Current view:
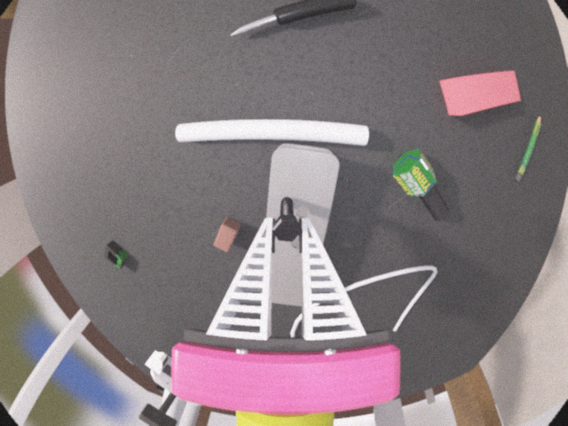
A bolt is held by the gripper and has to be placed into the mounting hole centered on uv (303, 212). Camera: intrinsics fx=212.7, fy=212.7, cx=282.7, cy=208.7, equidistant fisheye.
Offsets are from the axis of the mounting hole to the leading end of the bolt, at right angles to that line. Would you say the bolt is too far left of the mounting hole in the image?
Yes
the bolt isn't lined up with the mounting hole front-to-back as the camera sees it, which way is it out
forward, toward the camera
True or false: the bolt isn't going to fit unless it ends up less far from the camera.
False
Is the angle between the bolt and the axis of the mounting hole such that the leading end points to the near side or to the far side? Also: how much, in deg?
near side, 1 degree
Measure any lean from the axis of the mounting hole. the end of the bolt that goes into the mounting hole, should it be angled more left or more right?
right
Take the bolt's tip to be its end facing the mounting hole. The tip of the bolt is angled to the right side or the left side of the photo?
It is angled to the left side.
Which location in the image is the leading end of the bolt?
[286, 202]
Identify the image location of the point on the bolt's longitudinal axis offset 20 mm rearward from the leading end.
[286, 215]
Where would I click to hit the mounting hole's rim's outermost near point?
[303, 206]
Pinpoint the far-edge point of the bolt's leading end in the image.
[286, 207]
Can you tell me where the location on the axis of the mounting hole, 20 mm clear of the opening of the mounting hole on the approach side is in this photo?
[303, 226]
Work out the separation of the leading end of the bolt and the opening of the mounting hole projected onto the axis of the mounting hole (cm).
0.2 cm
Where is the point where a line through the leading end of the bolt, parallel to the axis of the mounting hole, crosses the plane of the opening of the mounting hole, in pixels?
[287, 200]
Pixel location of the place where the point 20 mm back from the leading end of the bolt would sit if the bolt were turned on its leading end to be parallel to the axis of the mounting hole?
[284, 215]
